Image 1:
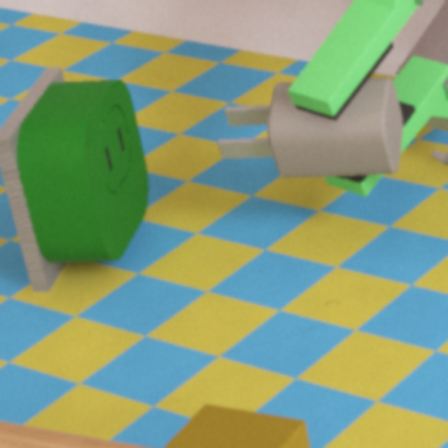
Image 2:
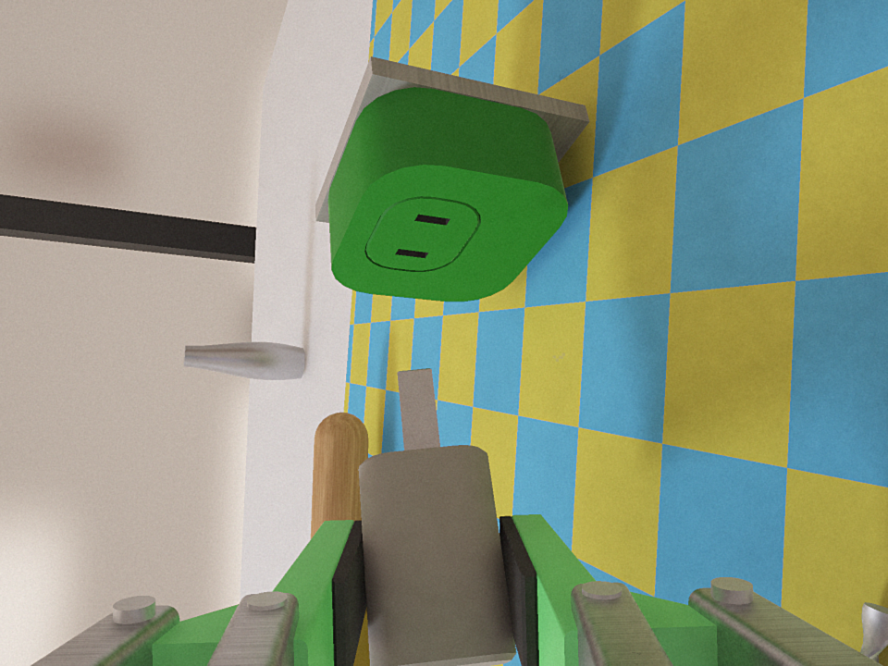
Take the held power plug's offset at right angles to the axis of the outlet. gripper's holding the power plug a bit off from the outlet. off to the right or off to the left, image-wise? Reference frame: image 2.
to the left
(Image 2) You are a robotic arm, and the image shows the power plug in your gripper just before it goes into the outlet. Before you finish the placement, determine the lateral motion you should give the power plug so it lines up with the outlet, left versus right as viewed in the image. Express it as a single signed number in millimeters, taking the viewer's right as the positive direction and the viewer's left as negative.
+4.5 mm
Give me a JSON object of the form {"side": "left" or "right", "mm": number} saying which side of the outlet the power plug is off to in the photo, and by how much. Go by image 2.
{"side": "left", "mm": 4.5}
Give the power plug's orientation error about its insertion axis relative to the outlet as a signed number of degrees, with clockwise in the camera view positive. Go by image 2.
-21°
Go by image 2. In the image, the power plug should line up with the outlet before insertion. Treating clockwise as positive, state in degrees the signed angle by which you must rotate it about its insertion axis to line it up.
+21°
